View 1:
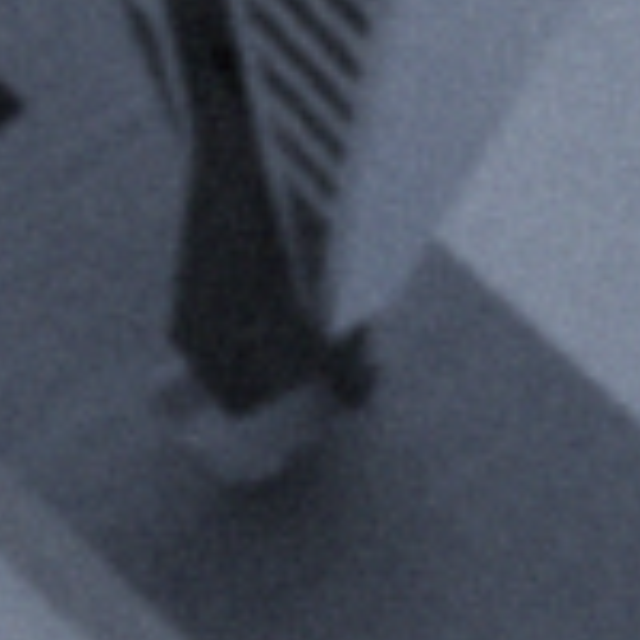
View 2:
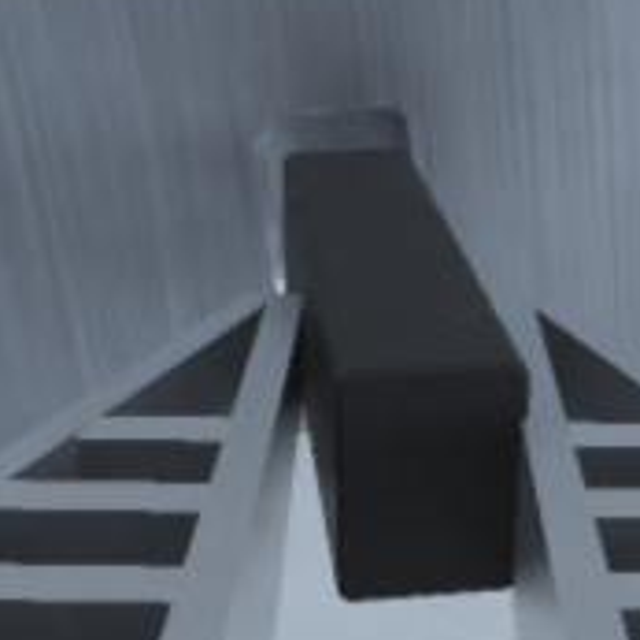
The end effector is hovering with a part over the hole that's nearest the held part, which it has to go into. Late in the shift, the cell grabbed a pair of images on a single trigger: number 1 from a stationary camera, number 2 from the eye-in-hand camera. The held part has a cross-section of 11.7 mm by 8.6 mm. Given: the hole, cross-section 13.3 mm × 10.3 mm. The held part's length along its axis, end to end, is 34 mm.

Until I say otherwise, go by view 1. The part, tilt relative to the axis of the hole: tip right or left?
left

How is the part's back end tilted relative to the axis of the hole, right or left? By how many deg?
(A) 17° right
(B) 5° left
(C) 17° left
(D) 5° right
D

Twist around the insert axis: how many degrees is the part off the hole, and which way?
7°, clockwise

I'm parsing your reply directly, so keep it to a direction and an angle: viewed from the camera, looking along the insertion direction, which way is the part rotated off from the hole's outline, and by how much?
clockwise 7°

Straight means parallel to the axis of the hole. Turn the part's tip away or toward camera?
toward

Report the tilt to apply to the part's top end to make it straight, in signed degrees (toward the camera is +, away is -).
-5°
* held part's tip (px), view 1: (267, 342)
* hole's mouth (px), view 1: (265, 386)
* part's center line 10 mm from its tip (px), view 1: (279, 263)
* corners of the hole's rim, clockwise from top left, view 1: (144, 392), (290, 291), (386, 379), (240, 483)
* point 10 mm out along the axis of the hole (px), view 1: (264, 298)
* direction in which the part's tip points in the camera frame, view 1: [-0.13, 0.62, 0.77]
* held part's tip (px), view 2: (347, 233)
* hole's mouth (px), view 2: (344, 205)
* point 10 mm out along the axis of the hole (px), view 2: (342, 260)
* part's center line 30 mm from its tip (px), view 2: (418, 444)
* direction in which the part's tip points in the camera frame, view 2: [-0.15, -0.34, 0.93]
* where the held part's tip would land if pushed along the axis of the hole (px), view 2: (347, 205)
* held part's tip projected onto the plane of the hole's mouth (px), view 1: (267, 388)
